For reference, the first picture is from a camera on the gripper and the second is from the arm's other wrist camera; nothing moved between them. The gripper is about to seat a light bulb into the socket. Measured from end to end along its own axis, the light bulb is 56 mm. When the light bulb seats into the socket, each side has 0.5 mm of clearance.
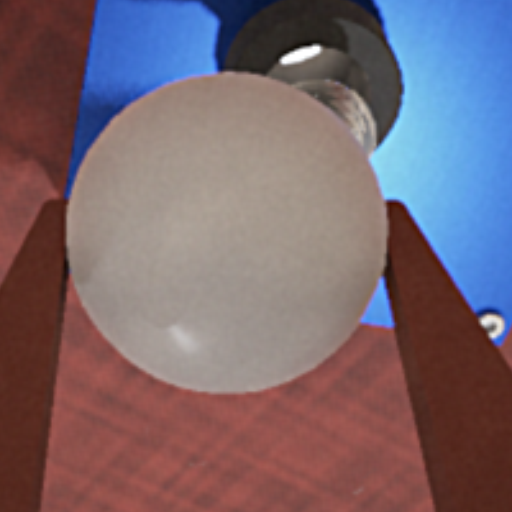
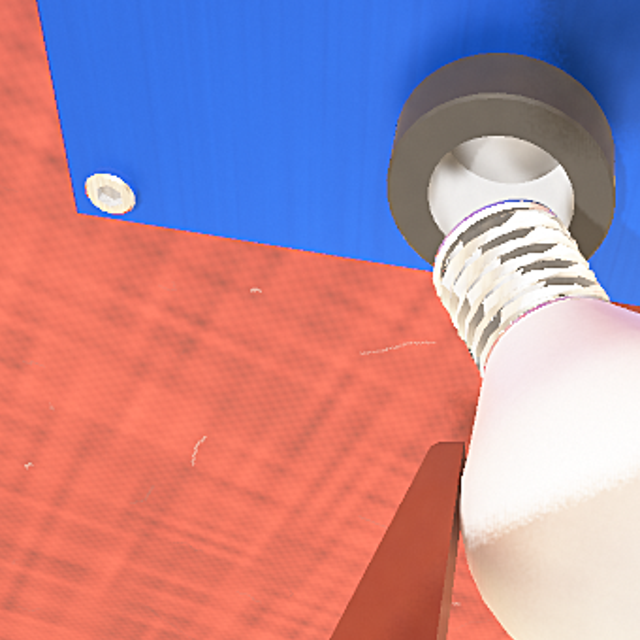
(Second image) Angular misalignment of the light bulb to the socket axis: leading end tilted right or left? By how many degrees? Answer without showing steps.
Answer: left, 25.5°
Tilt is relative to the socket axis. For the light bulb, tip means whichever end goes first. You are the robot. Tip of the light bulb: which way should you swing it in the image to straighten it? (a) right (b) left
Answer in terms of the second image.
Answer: a
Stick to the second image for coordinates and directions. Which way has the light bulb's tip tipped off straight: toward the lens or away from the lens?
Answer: Toward the lens, by 4.2°.
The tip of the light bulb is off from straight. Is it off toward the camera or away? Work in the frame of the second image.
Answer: toward
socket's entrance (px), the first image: (314, 101)
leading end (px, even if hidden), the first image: (322, 131)
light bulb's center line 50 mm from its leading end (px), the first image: (183, 277)
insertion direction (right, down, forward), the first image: [0.00, -0.57, 0.82]
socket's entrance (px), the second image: (501, 201)
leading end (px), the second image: (497, 253)
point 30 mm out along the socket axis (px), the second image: (486, 371)
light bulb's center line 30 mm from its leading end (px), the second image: (606, 445)
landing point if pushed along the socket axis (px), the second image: (502, 201)
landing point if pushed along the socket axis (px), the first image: (313, 101)
